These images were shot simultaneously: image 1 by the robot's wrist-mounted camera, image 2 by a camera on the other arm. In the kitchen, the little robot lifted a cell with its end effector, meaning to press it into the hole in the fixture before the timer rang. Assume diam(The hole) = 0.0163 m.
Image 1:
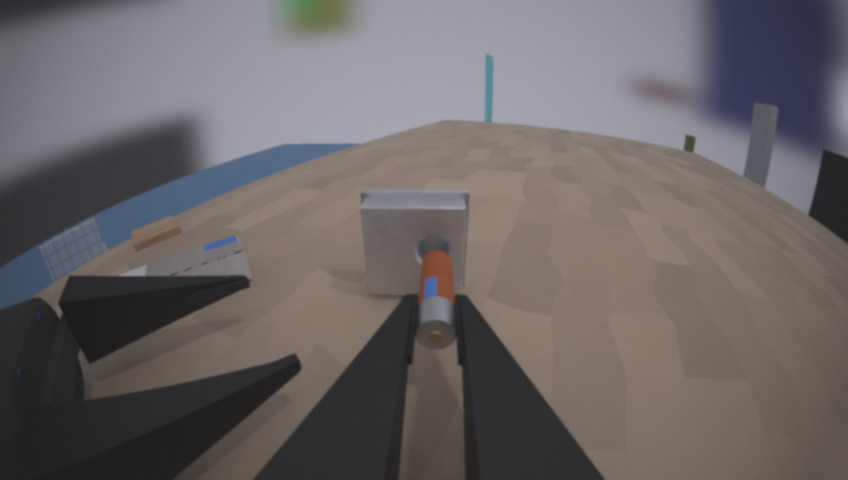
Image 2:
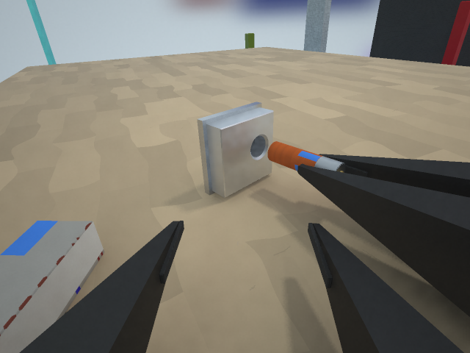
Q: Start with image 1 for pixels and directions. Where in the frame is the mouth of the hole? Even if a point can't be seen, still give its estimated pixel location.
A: (433, 251)
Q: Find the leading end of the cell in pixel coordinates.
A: (436, 263)
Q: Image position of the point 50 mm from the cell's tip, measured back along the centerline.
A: (435, 335)
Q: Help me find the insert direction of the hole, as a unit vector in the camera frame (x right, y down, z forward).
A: [0.04, -0.43, 0.90]
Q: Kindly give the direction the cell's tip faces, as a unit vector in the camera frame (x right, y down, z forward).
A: [0.04, -0.43, 0.90]
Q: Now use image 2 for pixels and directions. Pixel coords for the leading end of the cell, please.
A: (273, 151)
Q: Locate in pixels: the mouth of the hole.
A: (259, 147)
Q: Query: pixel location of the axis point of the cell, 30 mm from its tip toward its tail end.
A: (310, 164)
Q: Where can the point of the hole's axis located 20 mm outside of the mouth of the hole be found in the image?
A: (281, 155)
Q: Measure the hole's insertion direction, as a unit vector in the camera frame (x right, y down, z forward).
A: [-0.68, -0.34, 0.65]
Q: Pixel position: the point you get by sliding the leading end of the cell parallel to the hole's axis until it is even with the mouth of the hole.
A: (261, 146)
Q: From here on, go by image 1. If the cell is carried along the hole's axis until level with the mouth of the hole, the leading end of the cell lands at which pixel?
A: (437, 251)
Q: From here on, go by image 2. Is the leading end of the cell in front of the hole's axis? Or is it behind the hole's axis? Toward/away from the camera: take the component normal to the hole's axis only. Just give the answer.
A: Behind
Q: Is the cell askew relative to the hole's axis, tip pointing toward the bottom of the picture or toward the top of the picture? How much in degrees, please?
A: 0°
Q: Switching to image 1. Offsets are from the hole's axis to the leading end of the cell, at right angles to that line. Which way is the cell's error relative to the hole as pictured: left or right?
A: Right
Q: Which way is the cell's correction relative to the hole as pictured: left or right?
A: Left
